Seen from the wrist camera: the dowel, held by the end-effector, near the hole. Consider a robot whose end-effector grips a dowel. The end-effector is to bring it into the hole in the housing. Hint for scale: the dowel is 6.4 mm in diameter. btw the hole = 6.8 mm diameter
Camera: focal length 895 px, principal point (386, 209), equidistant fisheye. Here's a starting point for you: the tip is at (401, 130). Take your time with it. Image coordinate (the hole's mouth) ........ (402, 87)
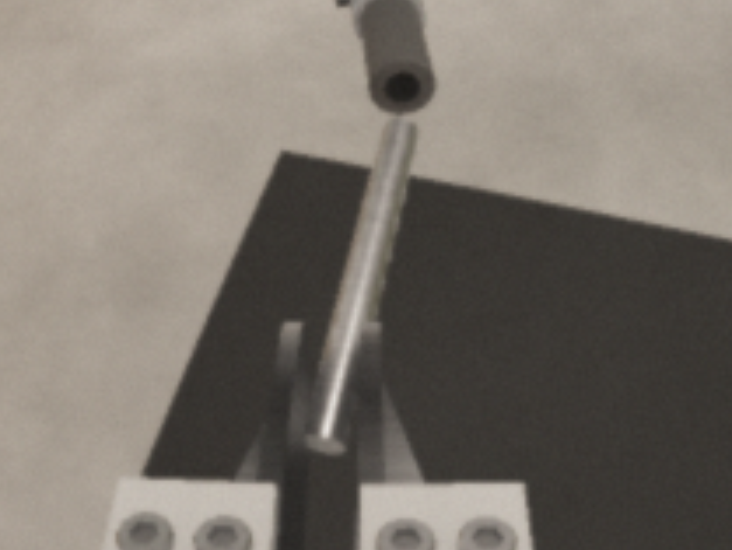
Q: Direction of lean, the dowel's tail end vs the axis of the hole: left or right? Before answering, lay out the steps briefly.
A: Tip at (401, 130)
50 mm back along its center line: (337, 386)
If it were straight, that would be at (438, 347)
The difference has a component of 110.6 px left
At about 7.19 px/mm, that's 110.6 / 7.19 = 15.4 mm
Its tail end leans asin(15.4 / 50) = 18° that way, so its tip points right
So: left

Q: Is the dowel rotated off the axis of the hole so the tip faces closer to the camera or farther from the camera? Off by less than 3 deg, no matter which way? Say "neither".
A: closer

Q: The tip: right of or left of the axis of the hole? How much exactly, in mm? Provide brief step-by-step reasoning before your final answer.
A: Tip at (401, 130), hole at (402, 87)
Gap along the axis ≈ 11.8 mm
Pushed straight in, it lands at (394, 93)
Its miss has a component of 8.6 px left
Scale that way ≈ 5.39 px/mm
Offset = 8.6 / 5.39 = 1.6 mm
So: left, 1.6 mm

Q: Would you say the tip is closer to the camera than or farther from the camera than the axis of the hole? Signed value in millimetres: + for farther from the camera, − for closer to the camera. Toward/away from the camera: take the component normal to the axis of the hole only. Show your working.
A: Tip at (401, 130), hole at (402, 87)
Gap along the axis ≈ 11.8 mm
Pushed straight in, it lands at (394, 93)
Its miss has a component of 4.2 px farther from the camera
Scale that way ≈ 4.49 px/mm
Offset = 4.2 / 4.49 = 0.9 mm
So: 0.9
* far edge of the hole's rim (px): (405, 102)
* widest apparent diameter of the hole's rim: 37 px
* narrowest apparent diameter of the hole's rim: 30 px
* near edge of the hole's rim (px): (399, 72)
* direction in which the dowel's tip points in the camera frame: [0.19, -0.79, 0.59]
